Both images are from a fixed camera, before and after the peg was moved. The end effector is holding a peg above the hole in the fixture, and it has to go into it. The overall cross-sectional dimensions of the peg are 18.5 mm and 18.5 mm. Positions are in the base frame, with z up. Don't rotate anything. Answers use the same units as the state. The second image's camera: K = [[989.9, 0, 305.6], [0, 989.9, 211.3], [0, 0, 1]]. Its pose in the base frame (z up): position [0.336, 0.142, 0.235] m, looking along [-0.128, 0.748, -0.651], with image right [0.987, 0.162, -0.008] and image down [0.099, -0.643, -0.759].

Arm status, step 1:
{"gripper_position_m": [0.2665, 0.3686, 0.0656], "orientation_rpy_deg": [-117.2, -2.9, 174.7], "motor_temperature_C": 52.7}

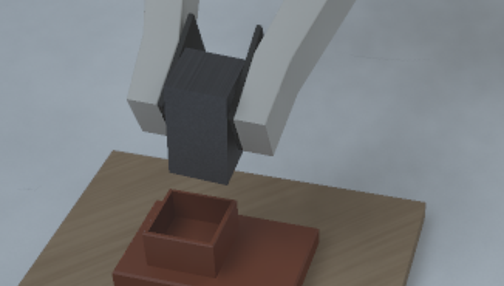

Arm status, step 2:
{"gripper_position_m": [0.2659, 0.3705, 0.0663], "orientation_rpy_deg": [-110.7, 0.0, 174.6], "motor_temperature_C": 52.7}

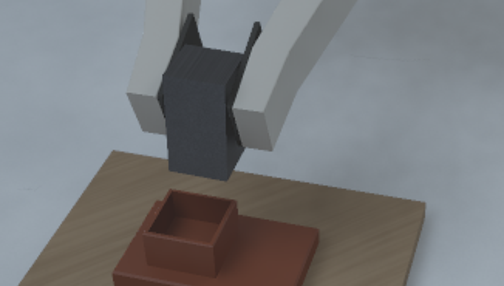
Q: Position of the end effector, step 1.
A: [0.2665, 0.3686, 0.0656]
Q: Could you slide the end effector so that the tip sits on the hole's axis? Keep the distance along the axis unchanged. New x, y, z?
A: [0.2599, 0.3656, 0.0663]
